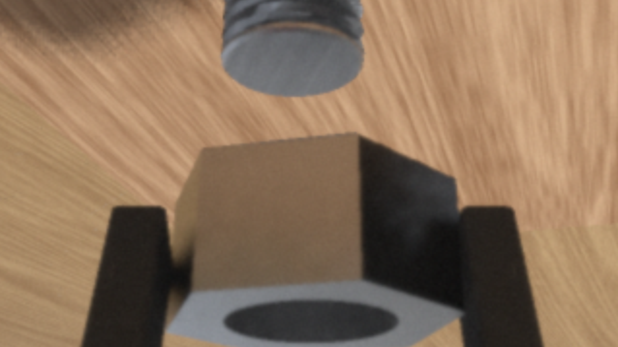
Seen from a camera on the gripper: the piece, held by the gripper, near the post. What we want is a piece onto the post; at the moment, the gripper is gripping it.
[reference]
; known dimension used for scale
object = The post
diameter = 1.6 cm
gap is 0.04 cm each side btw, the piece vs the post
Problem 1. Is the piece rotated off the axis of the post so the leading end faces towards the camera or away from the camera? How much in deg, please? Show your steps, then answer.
If it were straight, the piece would be seen about 69° from end-on
It's seen about 69° from end-on
Its back end leans 69 - 69 = 0°
Answer: 0 degrees

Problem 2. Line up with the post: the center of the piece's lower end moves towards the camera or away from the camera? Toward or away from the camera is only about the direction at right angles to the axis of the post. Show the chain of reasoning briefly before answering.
Leading end at (311, 189), post at (292, 66)
Gap along the axis ≈ 13.3 mm
Pushed straight on, it lands at (312, 74)
Its miss has a component of 7.9 px away from the camera
Scale that way ≈ 4.4 px/mm
Offset = 7.9 / 4.4 = 1.8 mm
Answer: towards
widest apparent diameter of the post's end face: 134 px
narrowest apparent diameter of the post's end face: 64 px
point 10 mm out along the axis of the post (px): (291, 152)
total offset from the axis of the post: 2.8 mm
